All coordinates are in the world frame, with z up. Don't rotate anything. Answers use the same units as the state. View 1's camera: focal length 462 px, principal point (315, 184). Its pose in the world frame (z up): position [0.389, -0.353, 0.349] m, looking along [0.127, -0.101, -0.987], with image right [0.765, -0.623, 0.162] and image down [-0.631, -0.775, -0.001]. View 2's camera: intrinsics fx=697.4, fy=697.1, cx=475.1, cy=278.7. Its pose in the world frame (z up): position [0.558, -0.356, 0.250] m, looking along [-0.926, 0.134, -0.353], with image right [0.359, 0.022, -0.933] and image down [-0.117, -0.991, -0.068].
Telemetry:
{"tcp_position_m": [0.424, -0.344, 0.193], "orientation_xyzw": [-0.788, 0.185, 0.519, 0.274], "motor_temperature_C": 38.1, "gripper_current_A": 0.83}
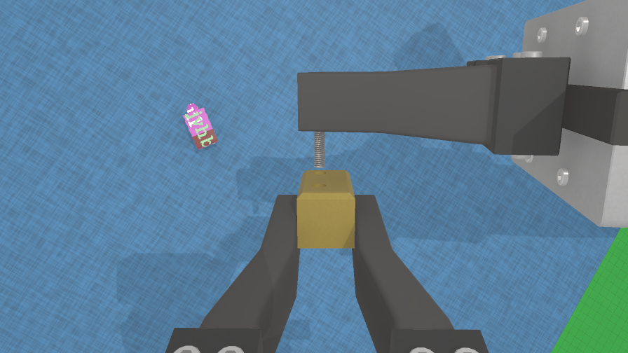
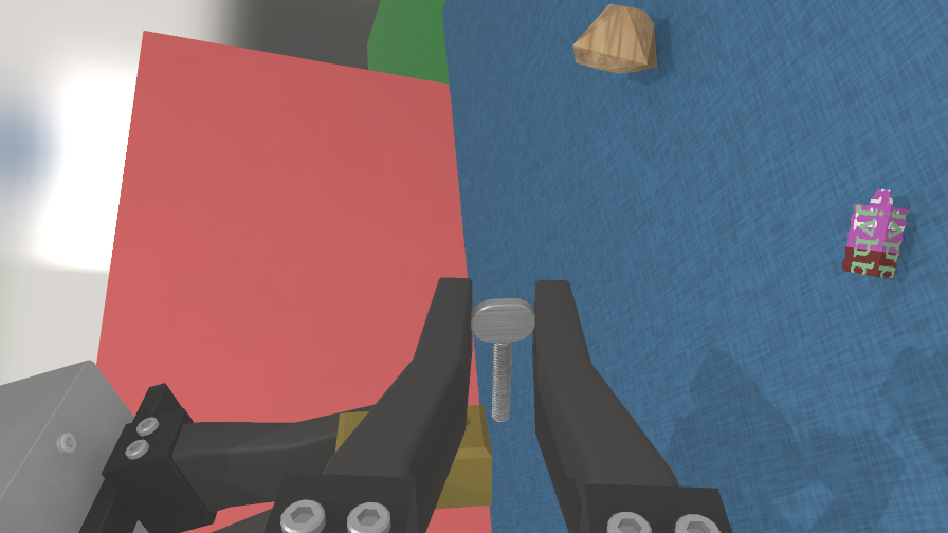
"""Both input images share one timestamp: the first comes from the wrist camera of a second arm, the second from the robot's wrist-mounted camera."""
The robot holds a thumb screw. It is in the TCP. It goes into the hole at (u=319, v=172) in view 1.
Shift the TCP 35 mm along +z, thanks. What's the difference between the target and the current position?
[0.000, 0.000, 0.035]
